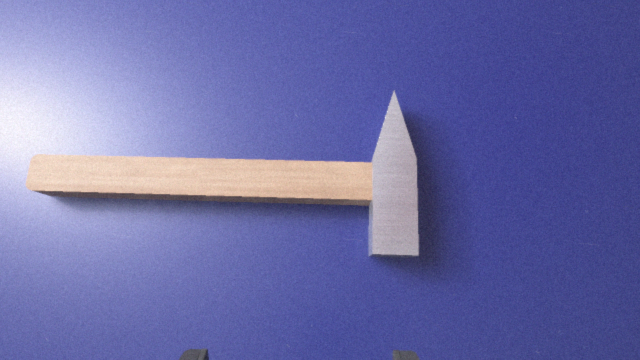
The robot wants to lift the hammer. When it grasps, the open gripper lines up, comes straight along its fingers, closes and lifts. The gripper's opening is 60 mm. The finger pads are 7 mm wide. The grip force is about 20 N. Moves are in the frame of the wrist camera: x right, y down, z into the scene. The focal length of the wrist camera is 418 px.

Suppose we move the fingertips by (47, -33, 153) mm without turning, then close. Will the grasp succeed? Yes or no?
Yes
